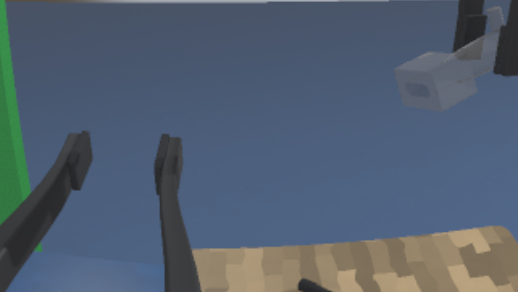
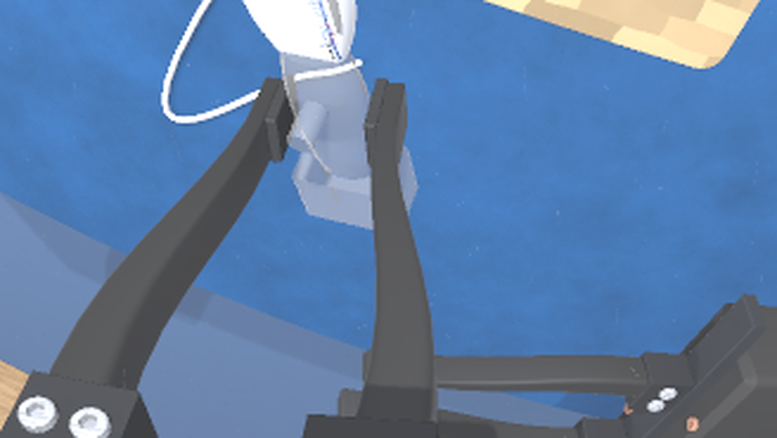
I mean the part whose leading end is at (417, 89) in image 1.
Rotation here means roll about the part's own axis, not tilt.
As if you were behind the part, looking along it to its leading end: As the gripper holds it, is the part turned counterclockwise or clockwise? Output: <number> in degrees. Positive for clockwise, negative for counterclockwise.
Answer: 13
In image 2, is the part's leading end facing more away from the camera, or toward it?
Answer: Away
